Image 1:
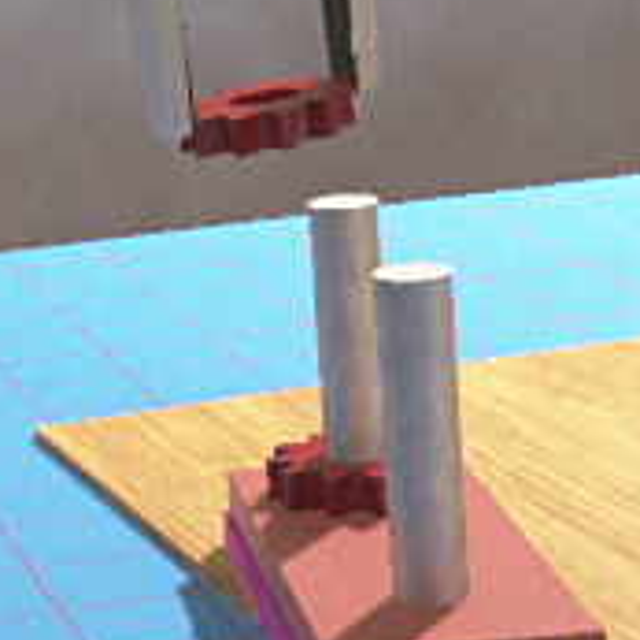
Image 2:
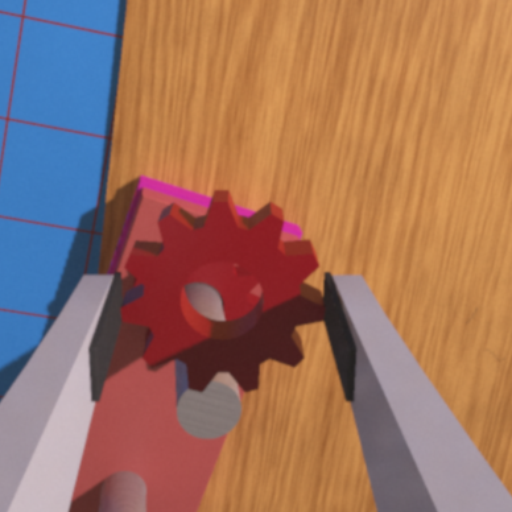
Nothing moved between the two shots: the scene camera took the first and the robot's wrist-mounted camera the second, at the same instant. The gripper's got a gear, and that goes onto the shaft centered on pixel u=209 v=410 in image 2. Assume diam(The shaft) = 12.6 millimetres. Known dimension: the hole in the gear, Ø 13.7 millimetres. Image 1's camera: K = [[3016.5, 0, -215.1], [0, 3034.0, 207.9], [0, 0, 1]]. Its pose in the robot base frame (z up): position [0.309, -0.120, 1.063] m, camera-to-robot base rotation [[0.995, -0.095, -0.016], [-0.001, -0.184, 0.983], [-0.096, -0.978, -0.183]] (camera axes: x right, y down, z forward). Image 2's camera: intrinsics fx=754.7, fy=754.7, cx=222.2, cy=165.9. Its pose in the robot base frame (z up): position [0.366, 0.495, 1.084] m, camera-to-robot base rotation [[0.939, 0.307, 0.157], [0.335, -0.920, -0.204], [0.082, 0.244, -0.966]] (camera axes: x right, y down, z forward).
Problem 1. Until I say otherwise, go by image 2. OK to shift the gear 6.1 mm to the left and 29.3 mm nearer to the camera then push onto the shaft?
No. That move goes the wrong way. Tilt the gear's tail end 6.2° to the right and 2.0° further from the camera, pivoting on its leading end. Shift the gear 6.1 mm to the left and 29.3 mm further from the camera. Then push it straight on.
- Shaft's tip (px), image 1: x=342, y=201
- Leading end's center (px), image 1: x=270, y=134
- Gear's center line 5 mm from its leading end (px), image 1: x=265, y=108
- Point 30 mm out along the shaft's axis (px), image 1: x=332, y=38
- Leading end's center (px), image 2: x=223, y=284
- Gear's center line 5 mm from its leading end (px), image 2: x=222, y=295
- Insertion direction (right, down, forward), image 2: [-0.08, -0.24, 0.97]
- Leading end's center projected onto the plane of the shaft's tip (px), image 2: x=219, y=266
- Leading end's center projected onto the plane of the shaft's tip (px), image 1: x=273, y=178
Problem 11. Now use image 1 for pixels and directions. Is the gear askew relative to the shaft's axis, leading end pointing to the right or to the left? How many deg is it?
6.2° right
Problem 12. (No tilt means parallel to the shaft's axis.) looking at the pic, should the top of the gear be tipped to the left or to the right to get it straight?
right
